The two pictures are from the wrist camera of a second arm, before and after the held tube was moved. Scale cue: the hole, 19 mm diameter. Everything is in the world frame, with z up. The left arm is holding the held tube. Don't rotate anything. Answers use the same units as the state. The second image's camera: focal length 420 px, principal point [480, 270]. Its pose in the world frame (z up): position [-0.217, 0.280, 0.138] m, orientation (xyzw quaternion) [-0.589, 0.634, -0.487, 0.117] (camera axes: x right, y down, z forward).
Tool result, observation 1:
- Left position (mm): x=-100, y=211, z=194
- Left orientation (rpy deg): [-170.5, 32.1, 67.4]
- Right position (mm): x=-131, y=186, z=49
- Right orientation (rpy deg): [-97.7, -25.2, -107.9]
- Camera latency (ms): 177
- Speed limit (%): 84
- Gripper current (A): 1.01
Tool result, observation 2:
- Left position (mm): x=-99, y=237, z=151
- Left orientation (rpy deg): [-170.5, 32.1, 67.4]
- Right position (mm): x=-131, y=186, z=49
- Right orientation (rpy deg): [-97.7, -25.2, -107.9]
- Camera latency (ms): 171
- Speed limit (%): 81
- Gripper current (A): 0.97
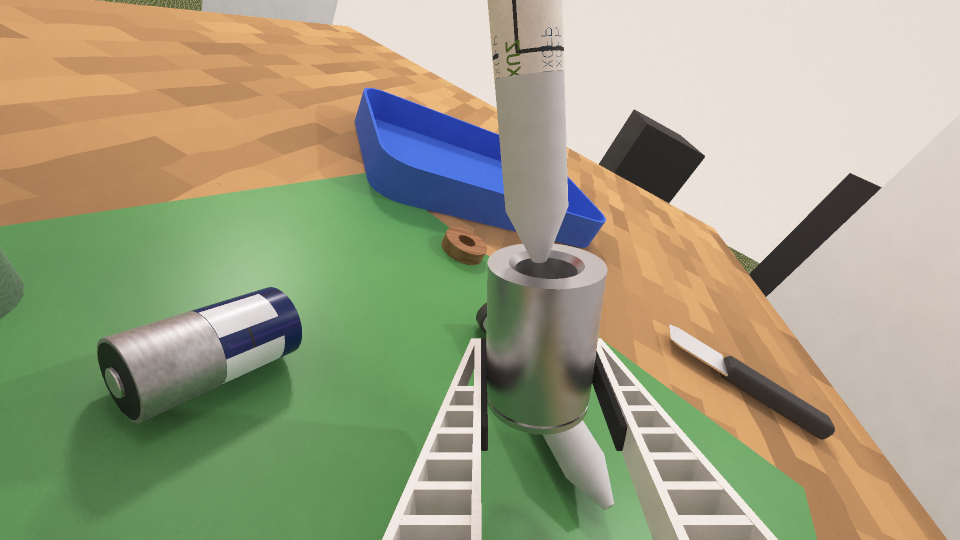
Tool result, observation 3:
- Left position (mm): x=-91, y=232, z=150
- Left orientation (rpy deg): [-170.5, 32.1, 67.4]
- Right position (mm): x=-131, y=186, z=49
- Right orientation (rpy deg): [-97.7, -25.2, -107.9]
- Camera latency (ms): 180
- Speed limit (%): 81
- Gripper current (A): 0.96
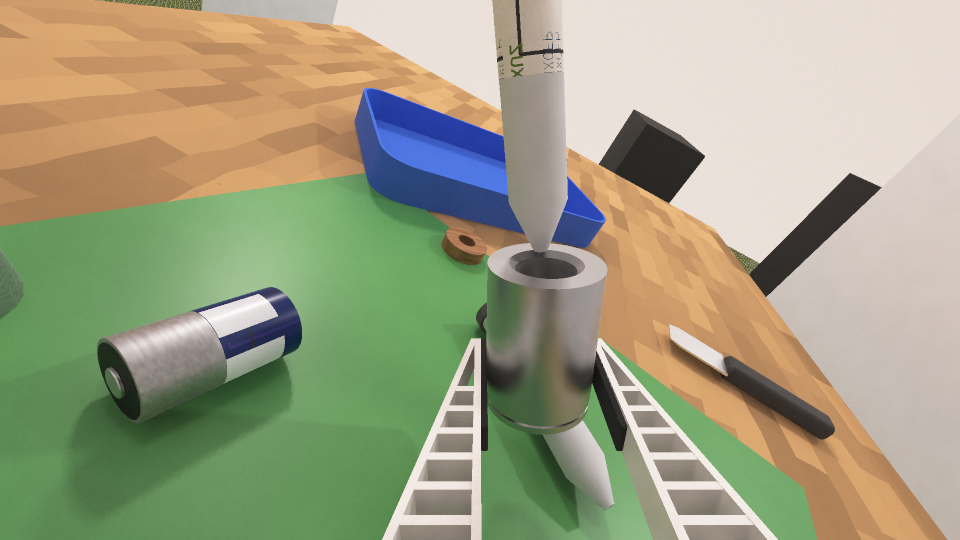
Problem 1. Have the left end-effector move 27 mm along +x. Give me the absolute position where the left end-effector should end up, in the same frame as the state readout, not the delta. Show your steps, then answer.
Now at x=-91, y=232, z=150
Move by x=27, y=0, z=0
x: -91 + 27 = -64
y: 232 + 0 = 232
z: 150 + 0 = 150
Answer: x=-64, y=232, z=150
